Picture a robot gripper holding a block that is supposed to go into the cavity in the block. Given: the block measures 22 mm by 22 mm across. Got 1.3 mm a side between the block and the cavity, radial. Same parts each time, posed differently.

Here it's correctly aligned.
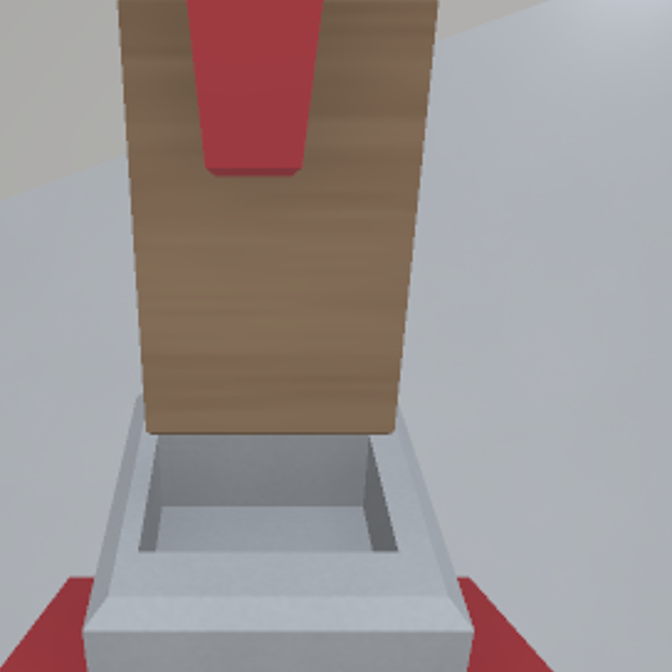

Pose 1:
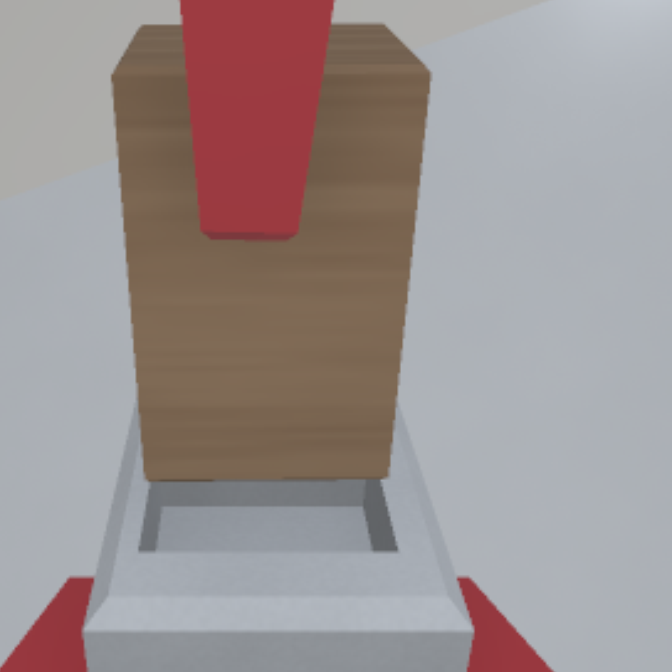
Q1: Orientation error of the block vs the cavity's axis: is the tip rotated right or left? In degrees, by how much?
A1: 0°
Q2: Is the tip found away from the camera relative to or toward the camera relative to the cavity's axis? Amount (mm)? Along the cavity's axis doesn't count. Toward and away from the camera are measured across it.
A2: Toward, 1.0 mm
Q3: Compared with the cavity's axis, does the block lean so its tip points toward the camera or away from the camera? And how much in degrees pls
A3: Away, 3°
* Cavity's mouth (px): (265, 487)
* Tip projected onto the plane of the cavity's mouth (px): (262, 492)
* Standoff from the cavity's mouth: 7.8 mm

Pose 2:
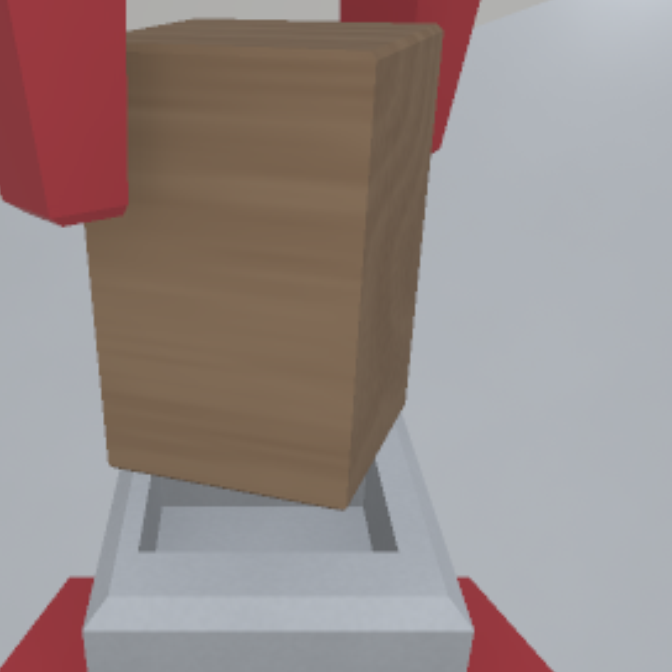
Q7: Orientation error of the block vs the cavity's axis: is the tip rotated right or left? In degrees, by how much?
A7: 0°
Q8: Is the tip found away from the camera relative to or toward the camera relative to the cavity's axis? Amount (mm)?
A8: Toward, 5.5 mm
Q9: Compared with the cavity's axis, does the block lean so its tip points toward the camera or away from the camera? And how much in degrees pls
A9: 0°
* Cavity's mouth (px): (265, 487)
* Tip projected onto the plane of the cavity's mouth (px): (264, 514)
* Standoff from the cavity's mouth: 8.7 mm

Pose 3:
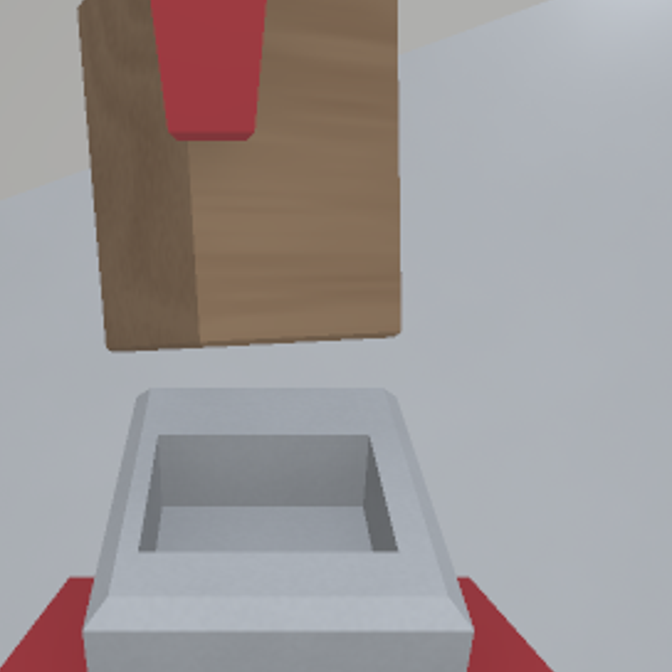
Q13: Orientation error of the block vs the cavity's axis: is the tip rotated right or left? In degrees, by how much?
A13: Right, 3°
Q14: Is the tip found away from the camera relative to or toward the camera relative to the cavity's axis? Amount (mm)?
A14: Away, 5.0 mm
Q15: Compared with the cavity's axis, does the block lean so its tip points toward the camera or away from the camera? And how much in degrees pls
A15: Toward, 21°
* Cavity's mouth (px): (265, 487)
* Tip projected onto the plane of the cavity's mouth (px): (247, 465)
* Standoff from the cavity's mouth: 13.8 mm

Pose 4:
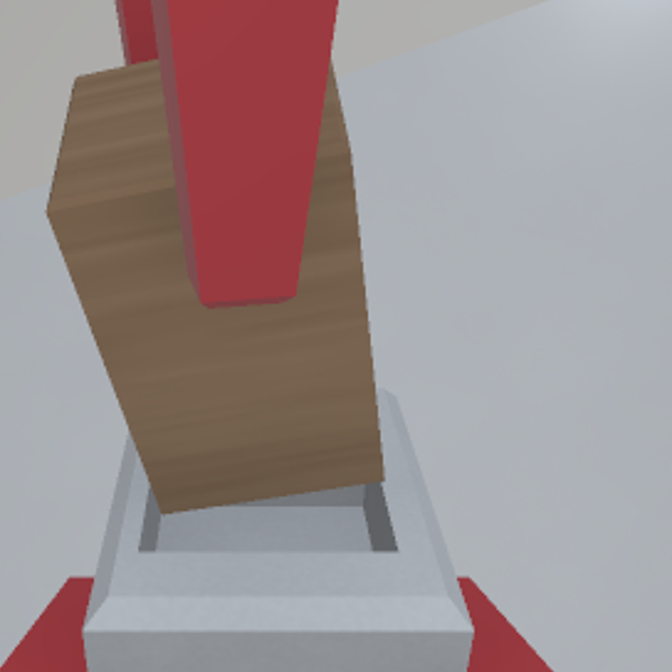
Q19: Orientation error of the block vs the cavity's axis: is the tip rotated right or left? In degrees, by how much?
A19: Right, 10°
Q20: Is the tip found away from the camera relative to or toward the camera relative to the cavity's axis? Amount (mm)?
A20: Away, 3.3 mm
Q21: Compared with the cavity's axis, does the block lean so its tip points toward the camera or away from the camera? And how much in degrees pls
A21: Away, 16°
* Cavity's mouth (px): (265, 487)
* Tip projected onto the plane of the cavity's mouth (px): (266, 472)
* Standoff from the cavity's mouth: 5.6 mm

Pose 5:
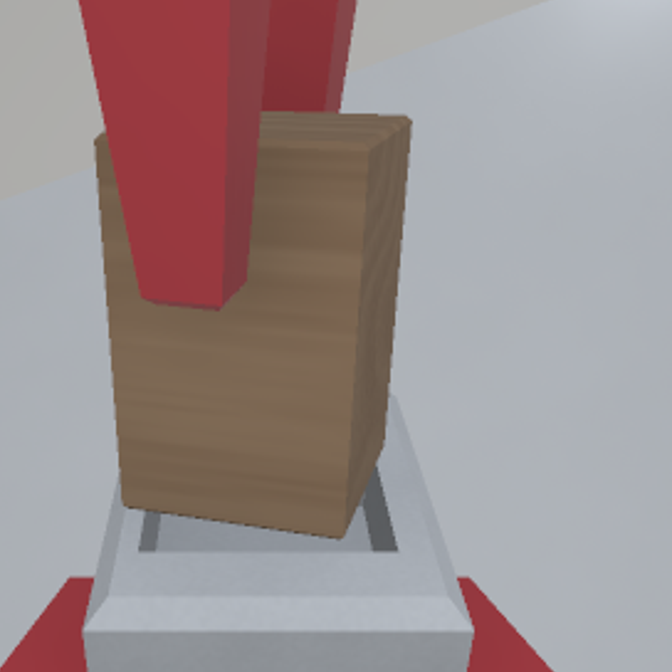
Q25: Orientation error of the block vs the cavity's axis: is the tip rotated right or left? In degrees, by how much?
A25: 0°
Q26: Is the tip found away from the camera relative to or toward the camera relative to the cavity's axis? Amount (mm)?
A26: Toward, 0.3 mm
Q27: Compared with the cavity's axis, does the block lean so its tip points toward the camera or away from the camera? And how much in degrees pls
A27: Toward, 3°
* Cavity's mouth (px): (265, 487)
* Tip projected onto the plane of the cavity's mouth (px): (261, 488)
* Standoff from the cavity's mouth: 1.4 mm

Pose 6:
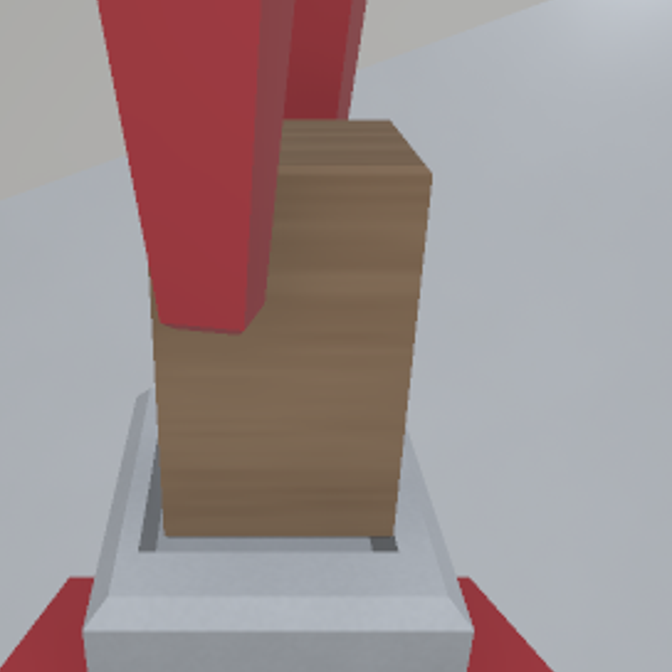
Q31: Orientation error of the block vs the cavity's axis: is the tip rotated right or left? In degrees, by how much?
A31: 0°
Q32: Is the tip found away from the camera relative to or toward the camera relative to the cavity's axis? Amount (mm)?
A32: Away, 0.5 mm
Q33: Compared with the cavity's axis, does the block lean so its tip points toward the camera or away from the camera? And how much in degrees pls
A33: 0°
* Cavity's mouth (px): (265, 487)
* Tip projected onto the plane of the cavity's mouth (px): (275, 485)
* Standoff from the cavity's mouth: 0.2 mm

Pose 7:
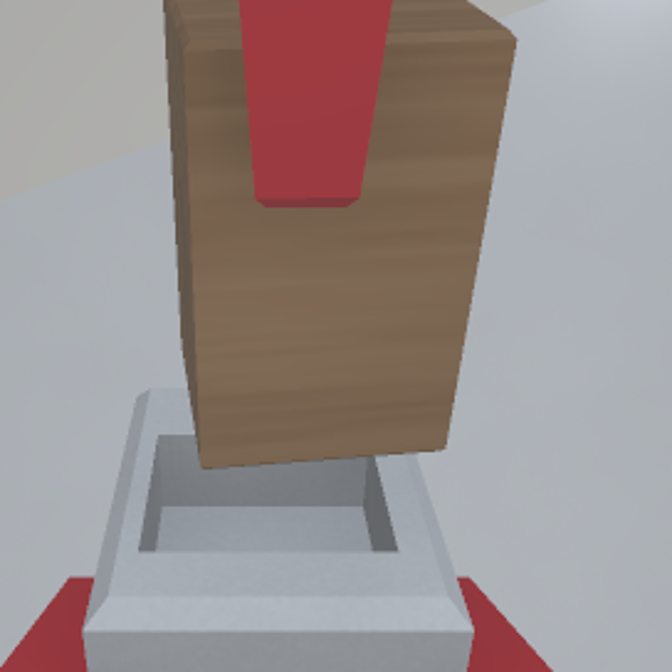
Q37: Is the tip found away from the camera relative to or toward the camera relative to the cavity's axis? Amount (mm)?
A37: Toward, 1.4 mm
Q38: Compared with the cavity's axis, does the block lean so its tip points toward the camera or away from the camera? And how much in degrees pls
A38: Away, 8°
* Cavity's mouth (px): (265, 487)
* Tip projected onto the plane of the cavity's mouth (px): (298, 495)
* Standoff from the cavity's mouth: 11.0 mm
